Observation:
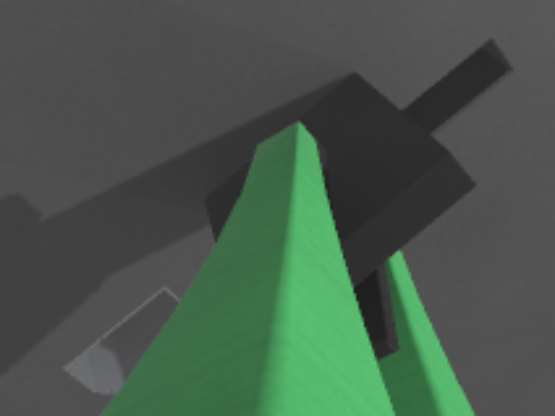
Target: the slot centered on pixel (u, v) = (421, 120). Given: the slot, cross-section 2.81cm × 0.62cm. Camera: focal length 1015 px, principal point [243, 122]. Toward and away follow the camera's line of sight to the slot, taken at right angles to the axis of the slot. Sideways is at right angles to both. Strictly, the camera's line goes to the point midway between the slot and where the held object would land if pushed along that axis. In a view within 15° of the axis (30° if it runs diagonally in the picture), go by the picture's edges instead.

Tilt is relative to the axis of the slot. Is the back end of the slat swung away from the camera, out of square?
No
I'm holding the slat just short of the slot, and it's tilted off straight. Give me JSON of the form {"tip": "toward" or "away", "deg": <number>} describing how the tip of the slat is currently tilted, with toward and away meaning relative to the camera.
{"tip": "away", "deg": 15}
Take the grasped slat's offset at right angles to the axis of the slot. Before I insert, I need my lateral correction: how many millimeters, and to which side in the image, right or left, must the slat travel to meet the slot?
16.5 mm, right
